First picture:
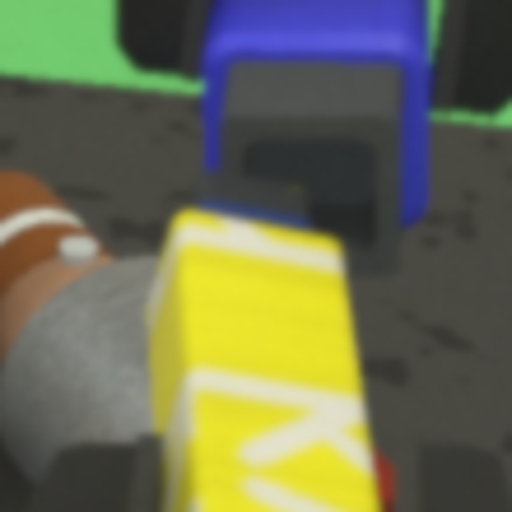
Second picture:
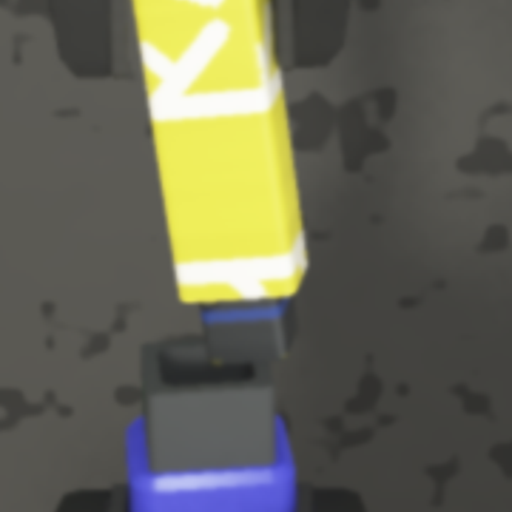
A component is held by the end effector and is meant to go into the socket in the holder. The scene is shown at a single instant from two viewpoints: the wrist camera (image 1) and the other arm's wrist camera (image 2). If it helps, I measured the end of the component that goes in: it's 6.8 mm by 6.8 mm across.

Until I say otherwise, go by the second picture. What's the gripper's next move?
Tilt the component's tail end 7° right, pivoting on its tip. Turn it 16° counterclockwise, as seen from its tail end. Move the component 4.1 mm left and 1.9 mm closer to the camera. Then push it straight in.
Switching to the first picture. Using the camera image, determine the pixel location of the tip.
(238, 224)
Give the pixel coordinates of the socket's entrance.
(310, 196)
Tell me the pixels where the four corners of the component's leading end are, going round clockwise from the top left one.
(196, 163), (310, 187), (278, 284), (166, 262)
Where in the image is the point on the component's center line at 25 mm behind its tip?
(264, 480)
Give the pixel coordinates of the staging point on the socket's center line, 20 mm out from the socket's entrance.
(294, 382)
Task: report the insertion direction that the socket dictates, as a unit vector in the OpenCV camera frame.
[-0.02, -0.39, 0.92]
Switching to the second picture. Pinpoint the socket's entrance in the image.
(206, 364)
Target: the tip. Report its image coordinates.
(254, 347)
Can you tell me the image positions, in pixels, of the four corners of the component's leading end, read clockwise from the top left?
(222, 333), (300, 328), (287, 361), (206, 366)
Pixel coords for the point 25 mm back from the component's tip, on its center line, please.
(211, 61)
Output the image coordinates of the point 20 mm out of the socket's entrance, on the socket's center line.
(199, 135)
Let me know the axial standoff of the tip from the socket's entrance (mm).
0.5 mm
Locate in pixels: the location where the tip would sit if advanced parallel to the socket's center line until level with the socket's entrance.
(254, 353)
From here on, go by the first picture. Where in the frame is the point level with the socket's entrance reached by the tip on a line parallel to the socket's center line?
(238, 220)
